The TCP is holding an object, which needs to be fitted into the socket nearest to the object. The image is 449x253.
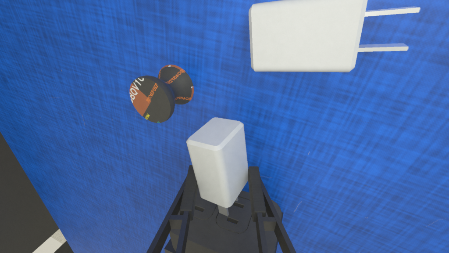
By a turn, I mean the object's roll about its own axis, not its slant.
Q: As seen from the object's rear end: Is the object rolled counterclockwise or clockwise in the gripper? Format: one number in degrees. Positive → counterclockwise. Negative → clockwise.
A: -30
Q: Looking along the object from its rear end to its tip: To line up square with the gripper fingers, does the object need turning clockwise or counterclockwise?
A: counterclockwise
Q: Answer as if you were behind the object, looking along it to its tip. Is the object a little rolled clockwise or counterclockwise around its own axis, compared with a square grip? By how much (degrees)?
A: clockwise, 30°
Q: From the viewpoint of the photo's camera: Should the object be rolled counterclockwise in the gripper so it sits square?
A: yes
